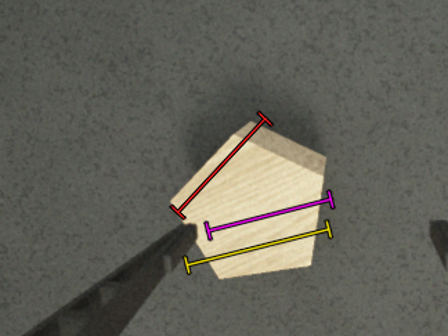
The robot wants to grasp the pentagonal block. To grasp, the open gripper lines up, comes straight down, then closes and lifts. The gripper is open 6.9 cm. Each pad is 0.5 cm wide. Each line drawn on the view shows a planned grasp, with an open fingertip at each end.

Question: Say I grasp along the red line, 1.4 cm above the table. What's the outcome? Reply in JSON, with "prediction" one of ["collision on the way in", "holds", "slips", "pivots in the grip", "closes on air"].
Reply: {"prediction": "holds"}
